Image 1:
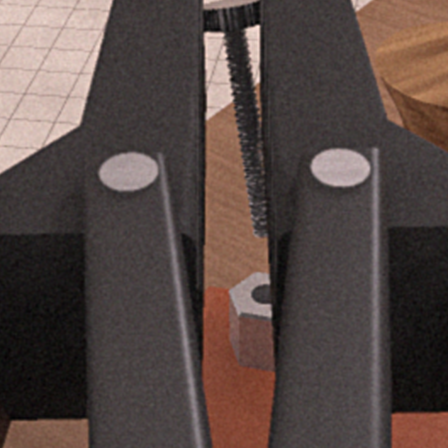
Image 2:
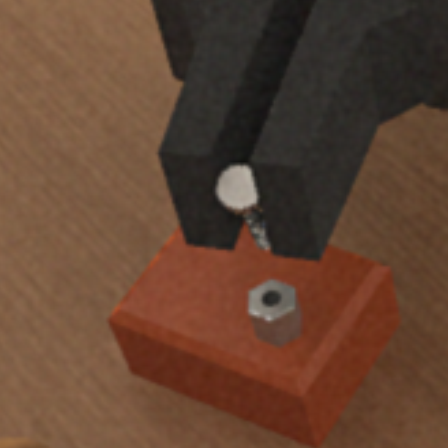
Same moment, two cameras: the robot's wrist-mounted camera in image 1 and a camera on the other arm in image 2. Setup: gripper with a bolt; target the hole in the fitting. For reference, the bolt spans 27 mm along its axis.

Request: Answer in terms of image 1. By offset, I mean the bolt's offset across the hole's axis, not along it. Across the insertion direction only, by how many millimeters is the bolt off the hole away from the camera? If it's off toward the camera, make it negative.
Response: -3.2 mm

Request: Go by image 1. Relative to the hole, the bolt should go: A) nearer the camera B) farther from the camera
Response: B

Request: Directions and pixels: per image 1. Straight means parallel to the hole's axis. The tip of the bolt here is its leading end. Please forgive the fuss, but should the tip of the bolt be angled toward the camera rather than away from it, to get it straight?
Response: No

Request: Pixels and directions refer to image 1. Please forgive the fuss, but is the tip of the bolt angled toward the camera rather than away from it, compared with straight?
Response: Yes

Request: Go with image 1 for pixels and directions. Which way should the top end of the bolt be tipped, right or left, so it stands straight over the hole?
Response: It should be tipped right.
